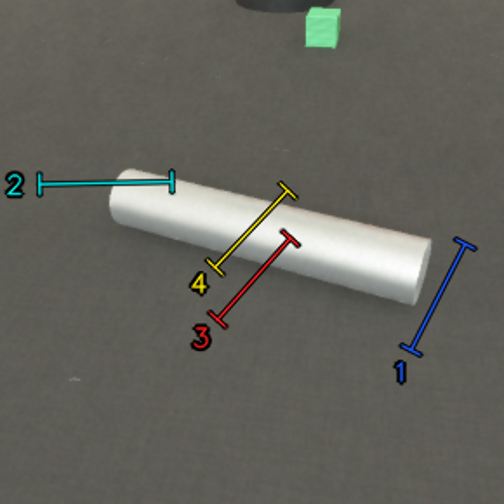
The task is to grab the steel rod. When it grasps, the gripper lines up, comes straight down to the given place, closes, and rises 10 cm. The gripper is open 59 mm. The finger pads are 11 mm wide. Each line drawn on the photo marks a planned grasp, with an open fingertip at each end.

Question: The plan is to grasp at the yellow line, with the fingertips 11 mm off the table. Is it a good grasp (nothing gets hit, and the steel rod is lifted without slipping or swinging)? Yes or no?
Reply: Yes
